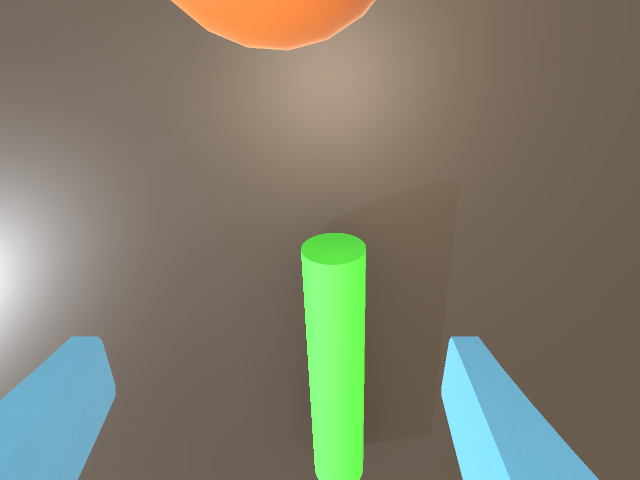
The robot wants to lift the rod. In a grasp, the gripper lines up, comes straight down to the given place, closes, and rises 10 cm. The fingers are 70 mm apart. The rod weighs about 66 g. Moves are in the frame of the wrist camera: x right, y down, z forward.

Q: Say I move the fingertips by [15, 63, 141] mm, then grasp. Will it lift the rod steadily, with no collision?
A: Yes

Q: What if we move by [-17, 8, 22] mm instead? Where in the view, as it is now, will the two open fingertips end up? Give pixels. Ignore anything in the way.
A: [80, 370] and [354, 370]

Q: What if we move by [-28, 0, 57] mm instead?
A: [102, 318] and [313, 317]
